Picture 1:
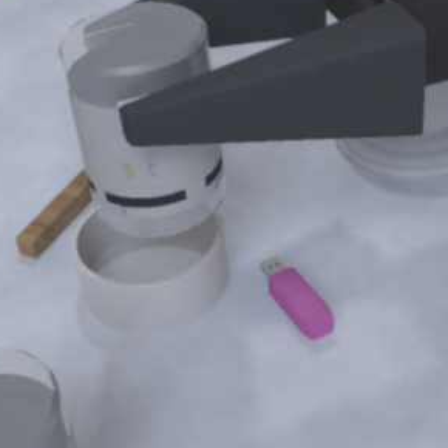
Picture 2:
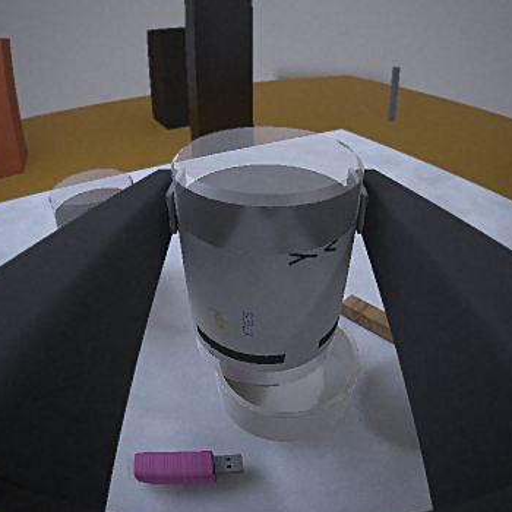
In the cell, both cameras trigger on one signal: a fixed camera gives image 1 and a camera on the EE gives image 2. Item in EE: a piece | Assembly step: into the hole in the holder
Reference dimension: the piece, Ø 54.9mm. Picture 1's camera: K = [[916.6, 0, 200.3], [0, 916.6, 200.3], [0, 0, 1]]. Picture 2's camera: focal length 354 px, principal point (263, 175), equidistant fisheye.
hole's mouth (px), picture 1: (146, 233)
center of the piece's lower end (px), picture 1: (160, 197)
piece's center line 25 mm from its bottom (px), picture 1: (151, 147)
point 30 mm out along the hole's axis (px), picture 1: (135, 178)
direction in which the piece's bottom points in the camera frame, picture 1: [0.11, 0.79, 0.60]
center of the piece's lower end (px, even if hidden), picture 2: (265, 332)
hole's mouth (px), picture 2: (287, 354)
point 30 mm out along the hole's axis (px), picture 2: (290, 310)
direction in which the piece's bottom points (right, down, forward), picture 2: [-0.01, 0.91, 0.42]
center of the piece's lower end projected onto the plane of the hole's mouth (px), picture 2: (264, 366)
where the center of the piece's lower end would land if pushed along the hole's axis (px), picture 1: (168, 243)
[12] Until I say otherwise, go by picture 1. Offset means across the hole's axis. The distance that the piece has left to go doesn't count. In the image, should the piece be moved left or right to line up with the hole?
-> Left
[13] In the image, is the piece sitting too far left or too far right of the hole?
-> Right
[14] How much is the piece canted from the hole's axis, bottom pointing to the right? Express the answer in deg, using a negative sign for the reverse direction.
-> 0
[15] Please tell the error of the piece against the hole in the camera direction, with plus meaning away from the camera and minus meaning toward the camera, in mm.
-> -9.2 mm
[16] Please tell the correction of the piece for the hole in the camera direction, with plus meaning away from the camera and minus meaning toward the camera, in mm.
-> +9.2 mm
